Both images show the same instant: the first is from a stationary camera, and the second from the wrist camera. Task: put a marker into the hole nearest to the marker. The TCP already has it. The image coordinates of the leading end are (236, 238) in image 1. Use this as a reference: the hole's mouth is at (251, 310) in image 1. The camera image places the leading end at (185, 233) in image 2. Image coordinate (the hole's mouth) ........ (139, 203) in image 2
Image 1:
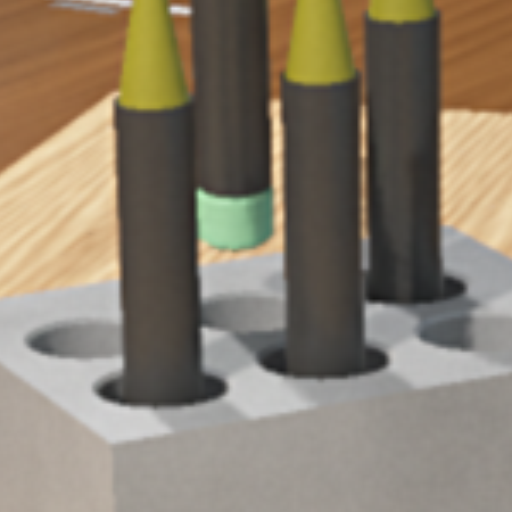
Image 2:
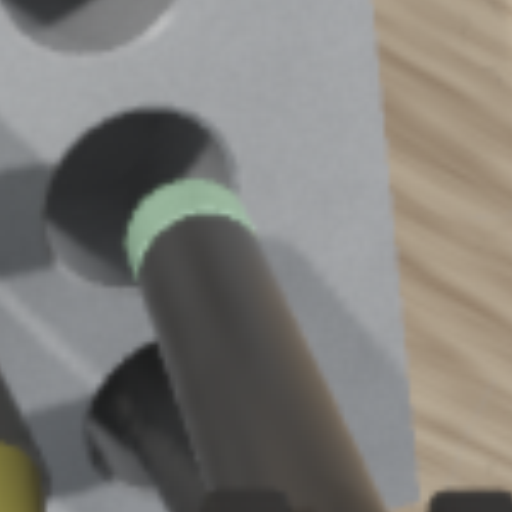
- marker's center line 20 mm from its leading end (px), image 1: (232, 110)
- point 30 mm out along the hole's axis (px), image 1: (245, 110)
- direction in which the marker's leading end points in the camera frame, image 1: [0.06, 0.84, 0.54]
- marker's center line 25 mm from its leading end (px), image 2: (233, 350)
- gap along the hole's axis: 10.8 mm
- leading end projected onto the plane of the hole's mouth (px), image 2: (152, 187)
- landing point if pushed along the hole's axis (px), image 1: (238, 309)

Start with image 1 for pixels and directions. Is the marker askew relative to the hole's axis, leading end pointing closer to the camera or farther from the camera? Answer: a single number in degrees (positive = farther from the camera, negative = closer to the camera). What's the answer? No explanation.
9

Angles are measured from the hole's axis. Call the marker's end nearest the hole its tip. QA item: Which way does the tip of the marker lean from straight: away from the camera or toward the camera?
The tip leans 9° away from the camera.
